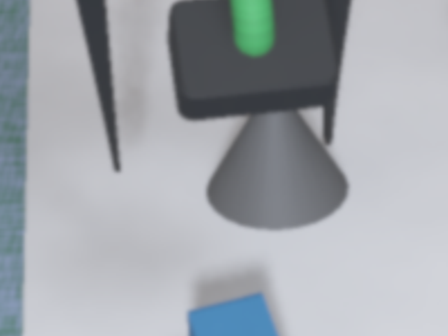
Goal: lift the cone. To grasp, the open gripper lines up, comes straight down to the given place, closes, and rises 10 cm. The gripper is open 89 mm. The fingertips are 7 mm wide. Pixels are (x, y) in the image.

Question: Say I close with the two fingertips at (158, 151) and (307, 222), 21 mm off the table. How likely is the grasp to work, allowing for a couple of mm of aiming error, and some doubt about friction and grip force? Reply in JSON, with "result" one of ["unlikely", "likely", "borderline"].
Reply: {"result": "unlikely"}
